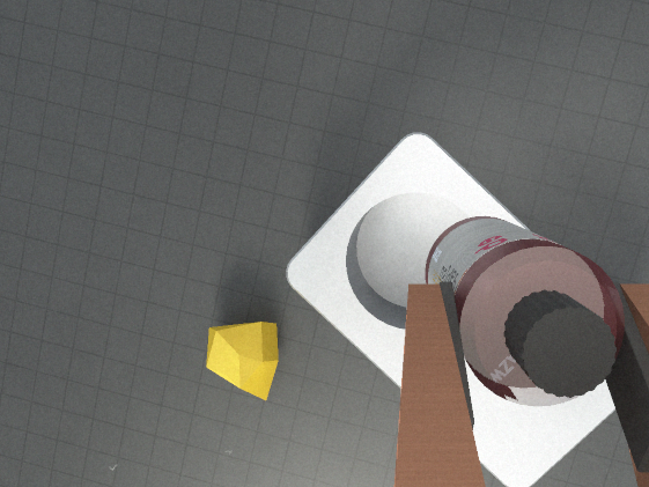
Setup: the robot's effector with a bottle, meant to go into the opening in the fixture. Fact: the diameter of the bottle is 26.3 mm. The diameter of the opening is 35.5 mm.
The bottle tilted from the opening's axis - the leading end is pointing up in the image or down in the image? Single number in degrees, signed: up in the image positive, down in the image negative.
0
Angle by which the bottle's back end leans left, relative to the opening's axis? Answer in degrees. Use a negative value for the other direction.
-6
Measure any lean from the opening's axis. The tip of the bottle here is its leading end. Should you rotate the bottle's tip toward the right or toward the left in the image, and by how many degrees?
Toward the right, 6°
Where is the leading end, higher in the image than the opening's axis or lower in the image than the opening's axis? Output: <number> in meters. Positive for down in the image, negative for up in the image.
0.000
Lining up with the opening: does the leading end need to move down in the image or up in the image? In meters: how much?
0.000 m
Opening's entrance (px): [415, 262]
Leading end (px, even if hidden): [479, 270]
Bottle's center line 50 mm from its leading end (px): [535, 321]
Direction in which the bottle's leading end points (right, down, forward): [0.00, -0.16, 0.99]
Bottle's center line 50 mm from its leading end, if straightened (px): [501, 319]
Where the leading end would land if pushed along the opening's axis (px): [476, 263]
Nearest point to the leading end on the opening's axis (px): [414, 269]
